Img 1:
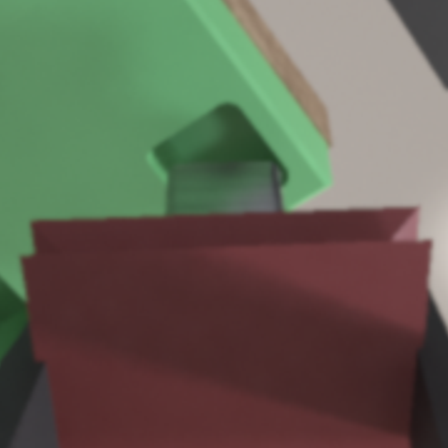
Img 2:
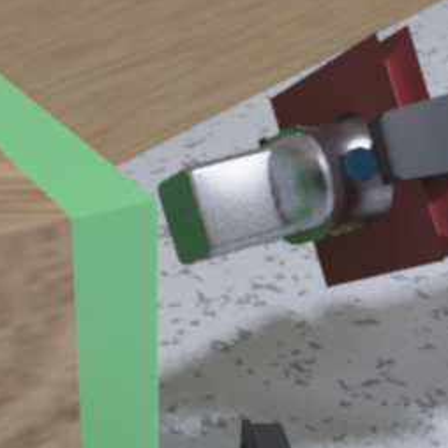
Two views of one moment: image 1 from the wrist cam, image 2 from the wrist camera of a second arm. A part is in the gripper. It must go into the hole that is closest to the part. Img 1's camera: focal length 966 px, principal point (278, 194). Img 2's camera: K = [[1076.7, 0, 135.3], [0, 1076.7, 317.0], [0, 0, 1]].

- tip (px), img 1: (224, 208)
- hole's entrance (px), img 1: (219, 167)
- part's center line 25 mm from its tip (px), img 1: (227, 277)
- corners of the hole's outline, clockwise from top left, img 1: (141, 155), (231, 96), (295, 179), (207, 233)
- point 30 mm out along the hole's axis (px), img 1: (213, 236)
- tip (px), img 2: (182, 218)
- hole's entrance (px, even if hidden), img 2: (125, 240)
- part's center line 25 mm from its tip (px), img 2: (269, 194)
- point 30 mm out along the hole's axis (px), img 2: (230, 214)
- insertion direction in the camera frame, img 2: [-0.89, 0.25, -0.38]
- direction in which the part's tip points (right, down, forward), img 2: [-0.90, 0.28, -0.33]
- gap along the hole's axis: 15.8 mm
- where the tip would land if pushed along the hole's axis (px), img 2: (126, 232)
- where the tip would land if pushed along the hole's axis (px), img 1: (226, 174)
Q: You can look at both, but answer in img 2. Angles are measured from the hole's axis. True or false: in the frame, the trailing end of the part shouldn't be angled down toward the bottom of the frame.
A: False
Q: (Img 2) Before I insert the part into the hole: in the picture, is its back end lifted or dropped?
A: Lifted
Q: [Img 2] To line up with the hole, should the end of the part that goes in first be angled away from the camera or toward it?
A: toward
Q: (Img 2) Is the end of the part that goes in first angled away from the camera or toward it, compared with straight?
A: away
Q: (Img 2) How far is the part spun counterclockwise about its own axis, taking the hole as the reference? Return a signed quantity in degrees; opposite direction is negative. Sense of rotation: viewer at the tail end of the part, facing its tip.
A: -34
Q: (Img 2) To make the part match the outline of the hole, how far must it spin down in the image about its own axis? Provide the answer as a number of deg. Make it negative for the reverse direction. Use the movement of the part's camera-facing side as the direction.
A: +34
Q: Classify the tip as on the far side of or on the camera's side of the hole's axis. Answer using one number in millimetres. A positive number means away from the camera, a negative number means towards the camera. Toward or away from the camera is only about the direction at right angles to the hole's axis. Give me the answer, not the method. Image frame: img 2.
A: -1.5
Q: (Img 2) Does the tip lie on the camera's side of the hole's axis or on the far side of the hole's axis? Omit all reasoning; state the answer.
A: camera's side
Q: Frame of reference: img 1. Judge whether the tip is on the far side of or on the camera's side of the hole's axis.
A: far side
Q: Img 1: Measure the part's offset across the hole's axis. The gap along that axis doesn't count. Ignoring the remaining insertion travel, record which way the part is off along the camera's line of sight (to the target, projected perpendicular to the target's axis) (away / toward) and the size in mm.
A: Away, 1.5 mm
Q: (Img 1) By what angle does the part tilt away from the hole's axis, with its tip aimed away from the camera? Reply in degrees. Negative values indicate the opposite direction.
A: -1
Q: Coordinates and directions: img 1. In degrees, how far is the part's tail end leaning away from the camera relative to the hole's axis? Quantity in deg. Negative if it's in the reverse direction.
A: +1
